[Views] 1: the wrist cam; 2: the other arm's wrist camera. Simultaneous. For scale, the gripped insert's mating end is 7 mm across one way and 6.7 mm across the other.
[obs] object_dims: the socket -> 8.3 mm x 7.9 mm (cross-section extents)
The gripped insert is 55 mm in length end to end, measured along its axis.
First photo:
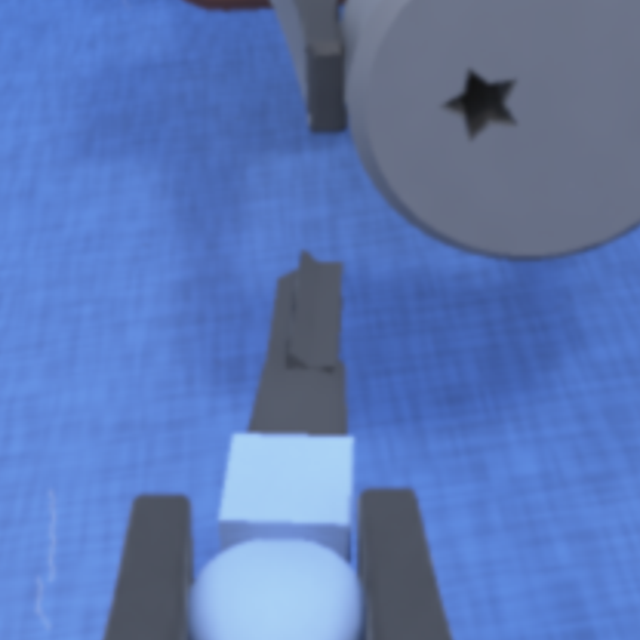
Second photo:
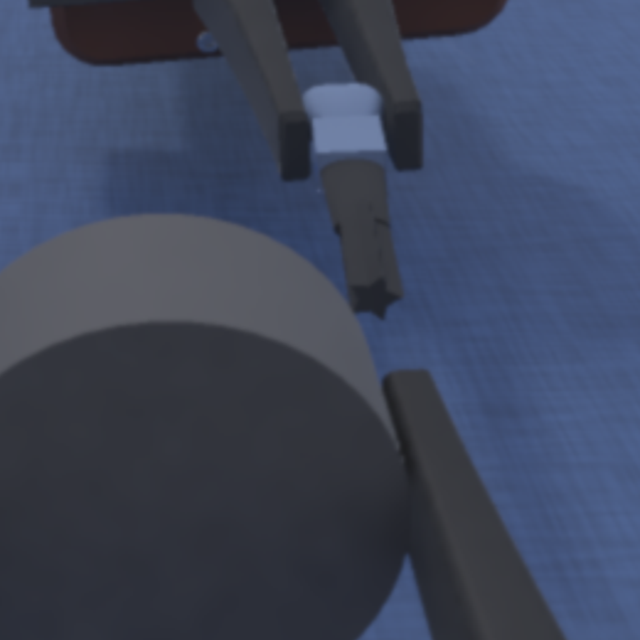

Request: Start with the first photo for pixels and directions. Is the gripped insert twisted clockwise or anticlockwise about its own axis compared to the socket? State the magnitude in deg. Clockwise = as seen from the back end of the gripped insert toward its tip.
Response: 2 deg clockwise

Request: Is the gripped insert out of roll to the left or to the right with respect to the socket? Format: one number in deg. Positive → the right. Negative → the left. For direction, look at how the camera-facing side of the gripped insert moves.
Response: 2

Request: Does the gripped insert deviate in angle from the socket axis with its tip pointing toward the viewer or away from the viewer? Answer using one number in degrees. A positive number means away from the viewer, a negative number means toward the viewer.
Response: 1

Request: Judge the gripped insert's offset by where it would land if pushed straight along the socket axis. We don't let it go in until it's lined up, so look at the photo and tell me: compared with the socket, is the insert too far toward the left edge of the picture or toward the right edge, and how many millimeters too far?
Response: Toward the left edge, 21.3 mm

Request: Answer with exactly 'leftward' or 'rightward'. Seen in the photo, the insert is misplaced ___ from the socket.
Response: leftward

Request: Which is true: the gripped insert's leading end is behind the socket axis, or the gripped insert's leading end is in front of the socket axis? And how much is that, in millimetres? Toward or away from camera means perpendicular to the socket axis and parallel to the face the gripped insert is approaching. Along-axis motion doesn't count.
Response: 4.4 mm behind

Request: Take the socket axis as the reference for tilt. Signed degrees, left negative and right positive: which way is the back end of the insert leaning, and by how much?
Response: -5°
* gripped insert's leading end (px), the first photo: (314, 277)
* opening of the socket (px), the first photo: (482, 104)
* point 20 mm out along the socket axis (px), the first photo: (508, 188)
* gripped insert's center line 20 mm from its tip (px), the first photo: (301, 396)
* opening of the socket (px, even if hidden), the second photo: (220, 386)
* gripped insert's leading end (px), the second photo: (374, 298)
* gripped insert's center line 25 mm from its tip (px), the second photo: (355, 191)
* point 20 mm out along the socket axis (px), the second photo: (206, 273)
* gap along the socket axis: 23.3 mm
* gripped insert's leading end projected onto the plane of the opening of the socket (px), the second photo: (418, 433)
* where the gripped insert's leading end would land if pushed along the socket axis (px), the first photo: (307, 170)

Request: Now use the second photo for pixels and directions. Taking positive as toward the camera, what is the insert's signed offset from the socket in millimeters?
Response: -10.9 mm

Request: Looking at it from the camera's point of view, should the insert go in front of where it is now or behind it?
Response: front
